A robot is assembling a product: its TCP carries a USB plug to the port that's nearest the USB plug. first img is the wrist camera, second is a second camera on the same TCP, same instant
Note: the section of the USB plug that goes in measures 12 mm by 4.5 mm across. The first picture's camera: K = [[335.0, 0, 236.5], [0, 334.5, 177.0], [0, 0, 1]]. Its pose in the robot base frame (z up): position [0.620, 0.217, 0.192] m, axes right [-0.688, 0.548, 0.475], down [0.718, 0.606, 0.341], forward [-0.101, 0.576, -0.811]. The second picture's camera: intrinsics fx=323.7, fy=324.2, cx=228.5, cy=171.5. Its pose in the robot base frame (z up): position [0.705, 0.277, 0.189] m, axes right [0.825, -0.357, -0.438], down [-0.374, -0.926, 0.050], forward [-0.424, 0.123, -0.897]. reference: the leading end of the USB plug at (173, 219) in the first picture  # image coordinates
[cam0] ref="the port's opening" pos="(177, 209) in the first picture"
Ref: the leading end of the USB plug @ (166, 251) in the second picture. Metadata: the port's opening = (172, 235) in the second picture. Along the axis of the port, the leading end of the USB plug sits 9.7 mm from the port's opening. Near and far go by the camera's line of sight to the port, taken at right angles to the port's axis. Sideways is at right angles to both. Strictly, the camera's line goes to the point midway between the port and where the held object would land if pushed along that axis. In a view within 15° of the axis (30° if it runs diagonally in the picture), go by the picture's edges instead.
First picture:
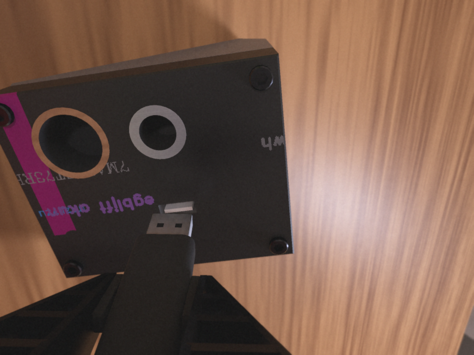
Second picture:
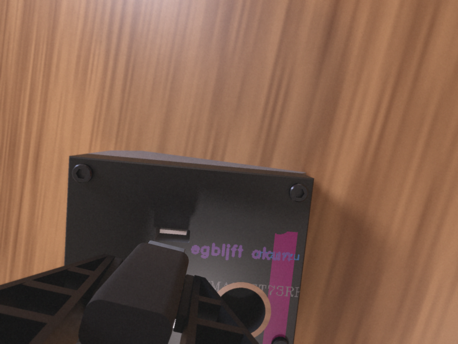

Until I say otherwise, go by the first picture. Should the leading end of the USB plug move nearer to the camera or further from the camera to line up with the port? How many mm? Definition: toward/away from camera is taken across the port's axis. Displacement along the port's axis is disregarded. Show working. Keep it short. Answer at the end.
The first picture: tip at (173, 219), port at (177, 209)
The second picture: tip at (166, 251), port at (172, 235)
Let g be the gap along the axis, d the offset away from the first picture's camera, and s the offset to the right in the first picture
s ≈ -0.5 mm
In the first picture it looks 3.4 mm out along the axis: 0.56 g + 0.83 d = 3.4
In the second picture it looks 5.5 mm out along the axis: 0.32 g - 0.94 d - 0.14 s = 5.5
Solving: g = 9.7 mm, d = -2.5 mm
Answer: further, 2.5 mm
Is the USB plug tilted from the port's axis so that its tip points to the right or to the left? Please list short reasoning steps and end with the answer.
Tip at (173, 219)
30 mm back along its center line: (153, 300)
If it were straight, that would be at (150, 293)
The difference has a component of 4.3 px to the right
At about 4.39 px/mm, that's 4.3 / 4.39 = 1.0 mm
Its back end leans asin(1.0 / 30) = 2° that way, so its tip points to the left
Answer: left
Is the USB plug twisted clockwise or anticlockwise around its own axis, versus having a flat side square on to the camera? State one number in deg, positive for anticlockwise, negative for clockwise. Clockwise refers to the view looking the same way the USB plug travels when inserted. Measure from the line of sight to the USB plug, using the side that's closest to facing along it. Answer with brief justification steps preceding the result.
Across its tip, its midline runs from (153, 218) to (192, 219)
Square to the camera, that would run from (153, 214) to (192, 223)
So it's rolled about 15° anticlockwise
Answer: +15
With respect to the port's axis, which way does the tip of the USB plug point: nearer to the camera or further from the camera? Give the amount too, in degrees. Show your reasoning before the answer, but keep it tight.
Tip at (173, 219)
30 mm back along its center line: (153, 300)
If it were straight, that would be at (150, 293)
The difference has a component of 6.4 px further from the camera
At about 3.12 px/mm, that's 6.4 / 3.12 = 2.1 mm
Its back end leans asin(2.1 / 30) = 4° that way, so its tip points nearer to the camera
Answer: nearer, 4 deg
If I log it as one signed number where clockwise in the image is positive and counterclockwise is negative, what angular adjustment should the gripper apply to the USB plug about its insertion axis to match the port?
-10°
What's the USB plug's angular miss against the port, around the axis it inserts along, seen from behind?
10 degrees clockwise
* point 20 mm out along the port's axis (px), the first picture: (166, 246)
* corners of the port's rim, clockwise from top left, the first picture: (158, 205), (194, 200), (196, 212), (161, 216)
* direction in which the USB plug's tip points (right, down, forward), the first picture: [-0.01, -0.52, 0.85]
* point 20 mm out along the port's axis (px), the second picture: (164, 255)
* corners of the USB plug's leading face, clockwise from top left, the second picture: (150, 240), (185, 248), (182, 261), (146, 253)
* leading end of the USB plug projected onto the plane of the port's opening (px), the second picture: (170, 241)
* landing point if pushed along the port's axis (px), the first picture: (177, 202)
